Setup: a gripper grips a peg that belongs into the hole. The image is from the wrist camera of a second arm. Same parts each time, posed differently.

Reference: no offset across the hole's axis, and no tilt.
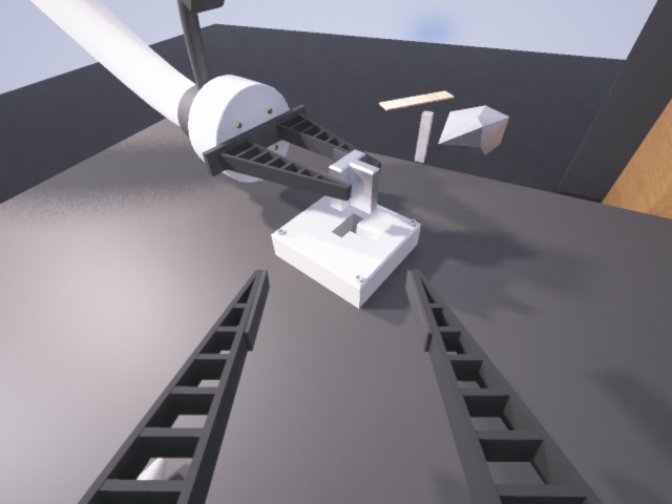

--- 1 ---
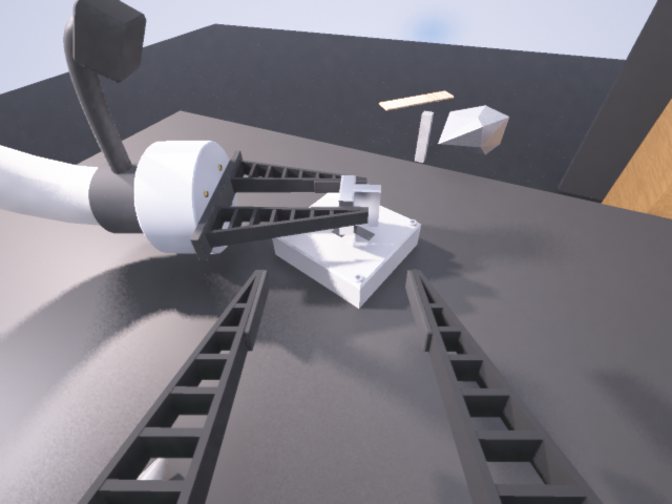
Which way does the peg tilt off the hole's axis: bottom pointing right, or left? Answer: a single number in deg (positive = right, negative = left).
0.5
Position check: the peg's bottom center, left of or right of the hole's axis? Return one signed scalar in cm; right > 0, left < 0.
0.2
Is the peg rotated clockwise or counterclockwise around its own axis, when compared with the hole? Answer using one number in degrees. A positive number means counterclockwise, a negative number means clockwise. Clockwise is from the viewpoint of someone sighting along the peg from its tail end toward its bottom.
33.5
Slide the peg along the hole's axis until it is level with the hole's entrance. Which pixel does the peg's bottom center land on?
[359, 231]

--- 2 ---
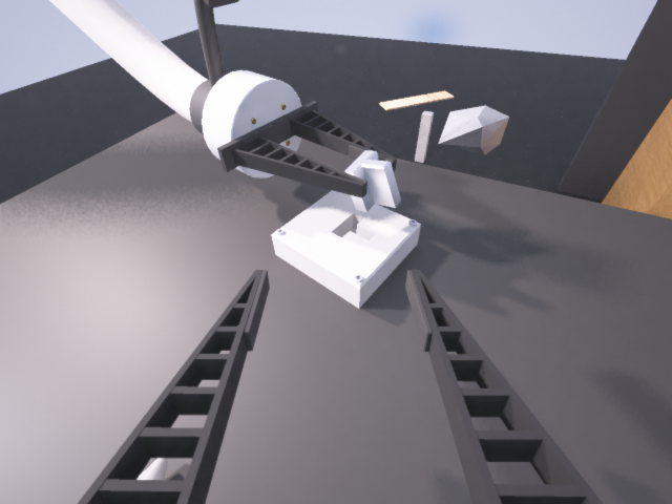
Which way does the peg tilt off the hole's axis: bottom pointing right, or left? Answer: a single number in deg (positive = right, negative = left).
18.6
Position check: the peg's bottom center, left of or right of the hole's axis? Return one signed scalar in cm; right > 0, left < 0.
1.9
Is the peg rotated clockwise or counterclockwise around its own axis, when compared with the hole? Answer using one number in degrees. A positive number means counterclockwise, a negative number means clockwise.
0.0
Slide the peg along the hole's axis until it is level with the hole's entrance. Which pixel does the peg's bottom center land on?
[380, 227]

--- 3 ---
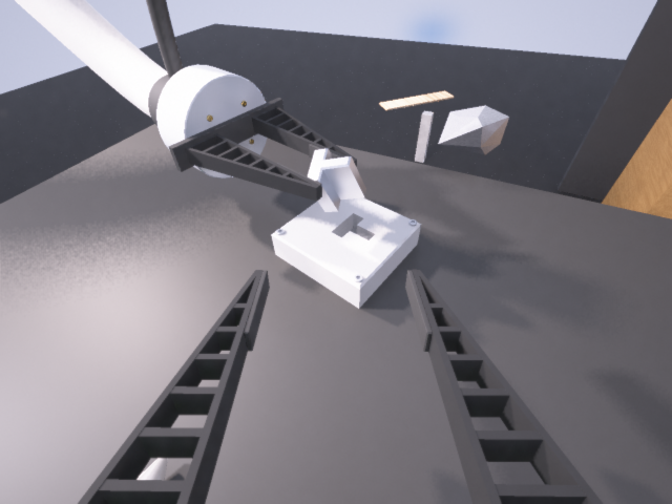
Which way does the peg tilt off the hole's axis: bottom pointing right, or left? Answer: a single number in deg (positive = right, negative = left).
19.3
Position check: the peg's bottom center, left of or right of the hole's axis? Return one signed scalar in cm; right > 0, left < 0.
-0.8
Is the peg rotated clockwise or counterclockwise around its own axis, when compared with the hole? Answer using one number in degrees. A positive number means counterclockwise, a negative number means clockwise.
25.2
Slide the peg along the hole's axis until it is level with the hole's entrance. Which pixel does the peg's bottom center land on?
[347, 229]

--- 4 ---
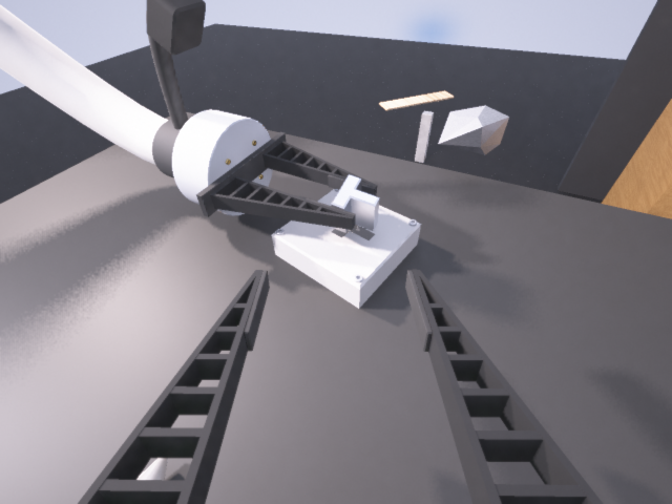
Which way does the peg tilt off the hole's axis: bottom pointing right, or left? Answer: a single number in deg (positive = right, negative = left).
1.7
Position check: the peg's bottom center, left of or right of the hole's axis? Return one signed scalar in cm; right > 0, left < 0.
0.1
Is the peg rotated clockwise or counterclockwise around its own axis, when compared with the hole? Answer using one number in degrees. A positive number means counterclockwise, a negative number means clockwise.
11.3
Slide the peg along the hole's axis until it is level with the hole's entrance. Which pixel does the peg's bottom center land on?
[358, 227]

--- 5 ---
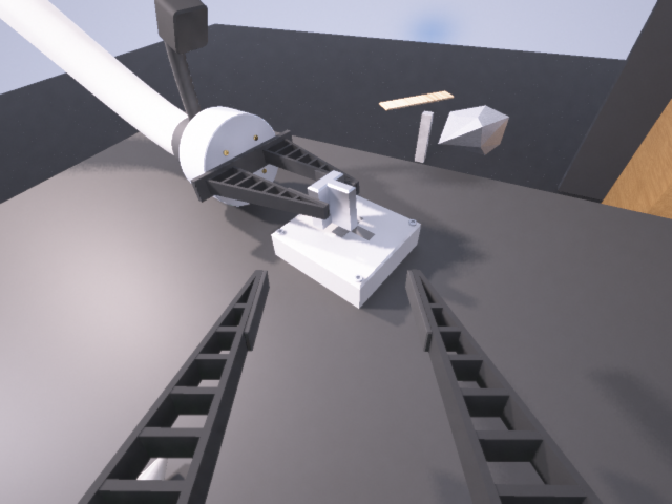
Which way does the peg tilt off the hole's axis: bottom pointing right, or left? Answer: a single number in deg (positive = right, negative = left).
3.4
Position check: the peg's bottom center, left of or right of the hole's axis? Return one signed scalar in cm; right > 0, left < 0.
-1.4
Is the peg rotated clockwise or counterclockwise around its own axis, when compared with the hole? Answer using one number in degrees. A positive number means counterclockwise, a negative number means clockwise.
0.0
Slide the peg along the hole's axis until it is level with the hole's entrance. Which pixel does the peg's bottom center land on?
[339, 233]

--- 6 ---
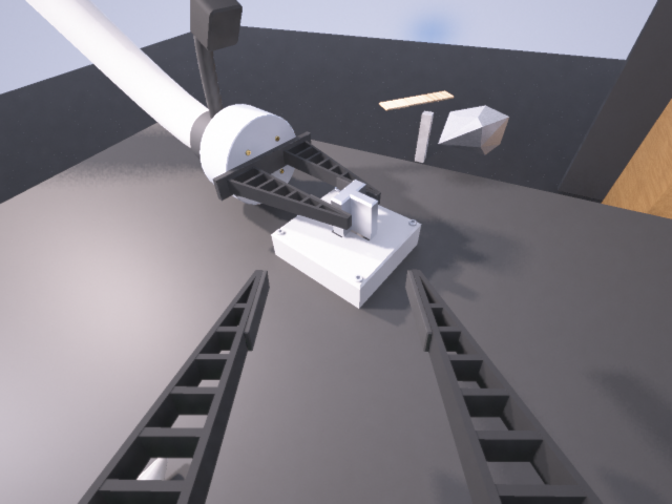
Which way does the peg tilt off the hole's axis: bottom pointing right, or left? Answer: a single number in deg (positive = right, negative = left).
2.2
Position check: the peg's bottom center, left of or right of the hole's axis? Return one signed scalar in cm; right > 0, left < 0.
0.2
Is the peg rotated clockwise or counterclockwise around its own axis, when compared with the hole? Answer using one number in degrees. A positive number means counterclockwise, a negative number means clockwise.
-1.2
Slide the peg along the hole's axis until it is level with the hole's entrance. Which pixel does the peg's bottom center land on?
[359, 230]

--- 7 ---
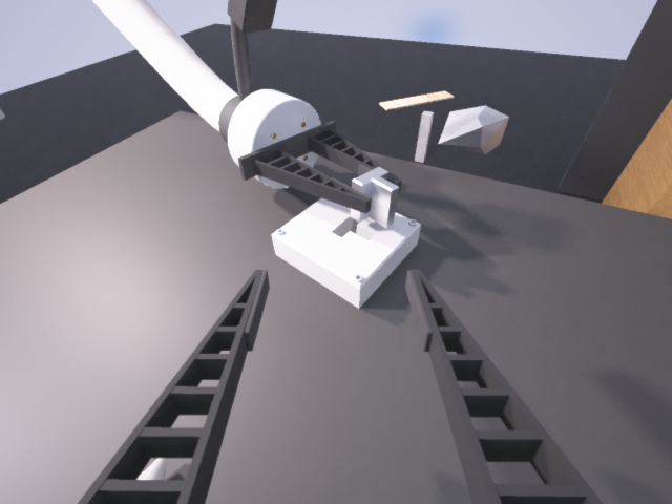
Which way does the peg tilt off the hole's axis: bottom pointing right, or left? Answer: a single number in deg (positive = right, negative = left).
-1.5
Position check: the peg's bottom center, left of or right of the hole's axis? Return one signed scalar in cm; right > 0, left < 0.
1.5
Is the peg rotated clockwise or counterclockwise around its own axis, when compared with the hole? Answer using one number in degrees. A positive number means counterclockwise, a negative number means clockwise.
-8.7
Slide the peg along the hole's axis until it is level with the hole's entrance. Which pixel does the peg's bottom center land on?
[375, 226]
